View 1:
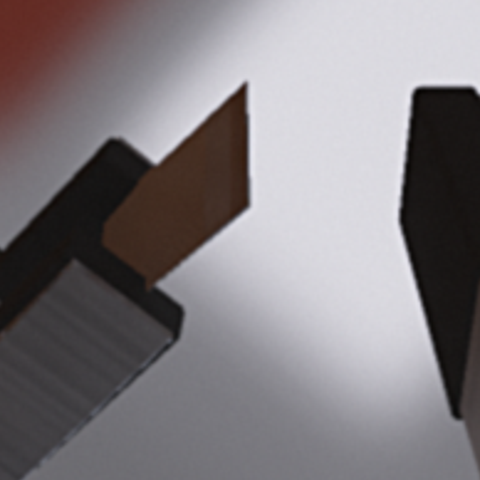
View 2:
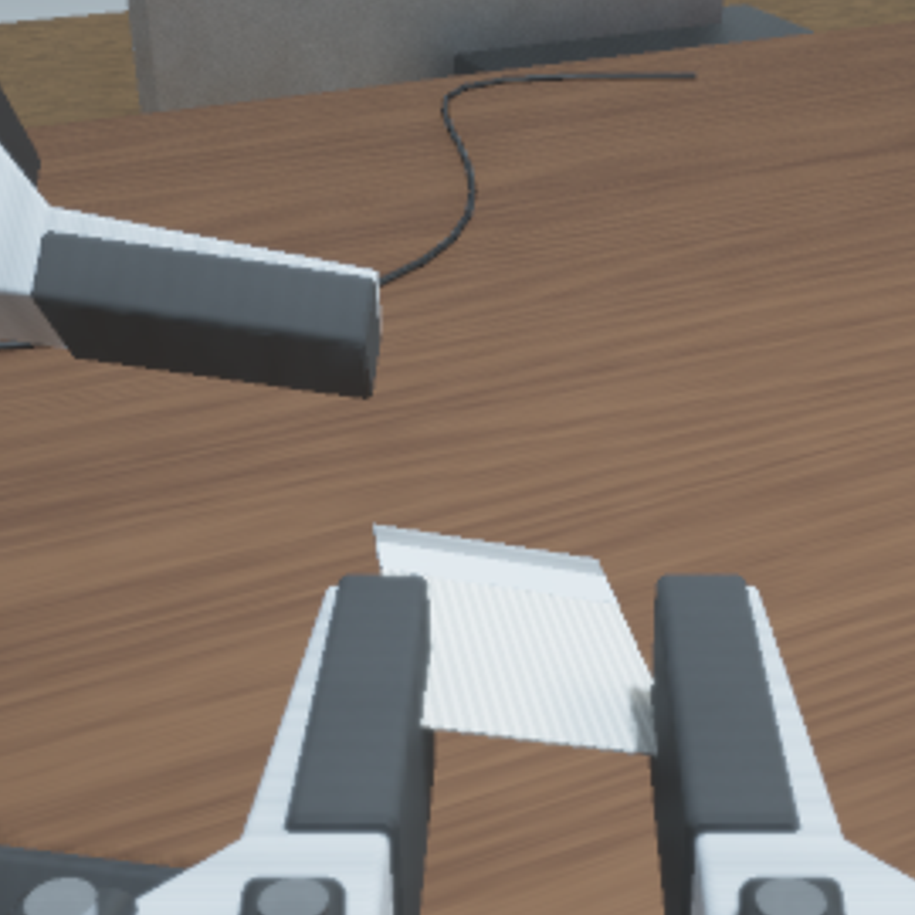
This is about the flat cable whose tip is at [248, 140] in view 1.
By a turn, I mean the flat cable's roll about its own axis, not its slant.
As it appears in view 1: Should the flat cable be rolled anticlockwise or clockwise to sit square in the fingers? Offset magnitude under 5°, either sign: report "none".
Clockwise
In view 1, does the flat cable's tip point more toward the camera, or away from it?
Toward
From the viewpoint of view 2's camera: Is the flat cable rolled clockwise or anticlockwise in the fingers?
Clockwise
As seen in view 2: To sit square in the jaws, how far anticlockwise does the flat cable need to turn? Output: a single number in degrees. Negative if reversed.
15
